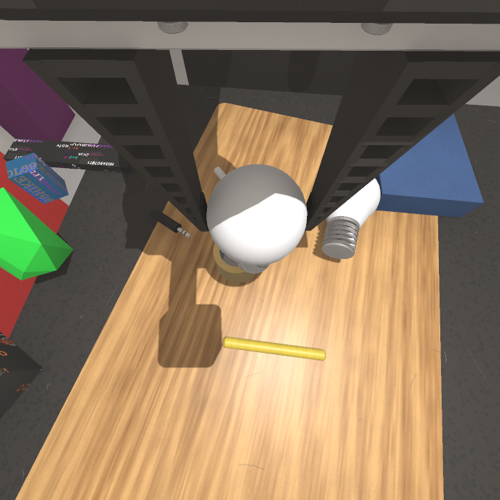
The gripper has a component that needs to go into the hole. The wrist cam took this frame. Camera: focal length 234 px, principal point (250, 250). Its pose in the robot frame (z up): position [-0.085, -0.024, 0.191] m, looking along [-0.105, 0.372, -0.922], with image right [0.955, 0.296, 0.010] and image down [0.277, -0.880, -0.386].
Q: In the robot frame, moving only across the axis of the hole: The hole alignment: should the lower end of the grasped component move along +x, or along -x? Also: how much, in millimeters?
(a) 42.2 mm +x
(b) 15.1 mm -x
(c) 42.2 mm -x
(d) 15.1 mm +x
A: b

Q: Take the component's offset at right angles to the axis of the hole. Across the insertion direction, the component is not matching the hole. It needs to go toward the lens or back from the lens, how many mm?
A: Back from the lens, 10.8 mm.

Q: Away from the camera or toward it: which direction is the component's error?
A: Toward the camera.

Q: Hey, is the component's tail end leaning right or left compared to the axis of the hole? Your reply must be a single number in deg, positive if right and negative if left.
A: 0

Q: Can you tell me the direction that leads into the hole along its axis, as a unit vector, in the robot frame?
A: [0.00, 0.00, -1.00]

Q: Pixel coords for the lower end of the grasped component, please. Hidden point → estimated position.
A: (253, 257)

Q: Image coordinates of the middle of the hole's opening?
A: (236, 249)

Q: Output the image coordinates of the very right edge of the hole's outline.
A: (254, 249)

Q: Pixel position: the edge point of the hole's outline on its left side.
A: (219, 250)

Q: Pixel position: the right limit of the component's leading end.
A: (270, 256)

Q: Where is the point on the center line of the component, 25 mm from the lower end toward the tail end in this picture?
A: (254, 242)

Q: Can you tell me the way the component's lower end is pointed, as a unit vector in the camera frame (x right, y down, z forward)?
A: [-0.01, 0.39, 0.92]

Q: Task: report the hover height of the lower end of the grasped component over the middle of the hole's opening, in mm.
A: 11.8

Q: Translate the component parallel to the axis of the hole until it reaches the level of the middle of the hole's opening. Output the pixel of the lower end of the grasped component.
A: (253, 262)
